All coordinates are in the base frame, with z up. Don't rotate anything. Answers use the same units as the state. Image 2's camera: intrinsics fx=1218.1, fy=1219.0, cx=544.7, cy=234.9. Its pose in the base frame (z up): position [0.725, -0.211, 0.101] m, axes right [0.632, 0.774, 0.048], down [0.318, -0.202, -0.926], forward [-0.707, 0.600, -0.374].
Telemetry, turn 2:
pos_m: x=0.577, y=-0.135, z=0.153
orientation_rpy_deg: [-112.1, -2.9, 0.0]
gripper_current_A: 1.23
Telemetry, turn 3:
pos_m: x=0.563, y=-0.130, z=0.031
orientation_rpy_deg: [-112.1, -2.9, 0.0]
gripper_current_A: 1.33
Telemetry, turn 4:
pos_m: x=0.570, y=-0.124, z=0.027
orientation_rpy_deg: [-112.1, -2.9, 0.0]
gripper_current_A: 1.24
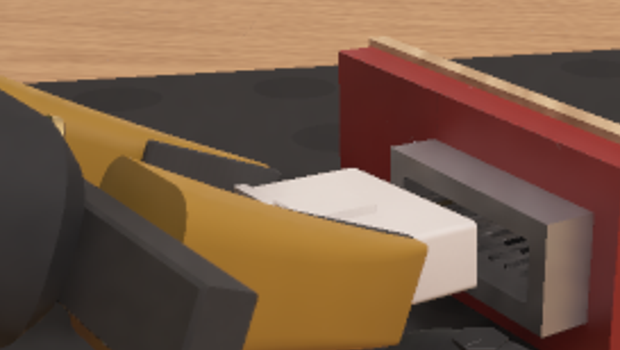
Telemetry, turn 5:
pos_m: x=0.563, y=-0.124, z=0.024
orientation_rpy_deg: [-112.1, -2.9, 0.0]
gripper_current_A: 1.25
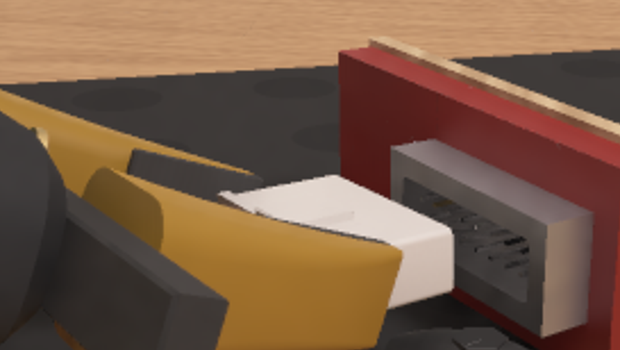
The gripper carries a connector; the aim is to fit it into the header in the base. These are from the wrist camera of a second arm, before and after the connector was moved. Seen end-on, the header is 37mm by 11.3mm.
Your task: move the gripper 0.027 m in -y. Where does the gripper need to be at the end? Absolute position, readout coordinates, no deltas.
x=0.563, y=-0.151, z=0.024

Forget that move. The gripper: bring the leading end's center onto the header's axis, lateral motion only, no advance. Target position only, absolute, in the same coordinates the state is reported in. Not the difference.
x=0.567, y=-0.124, z=0.021
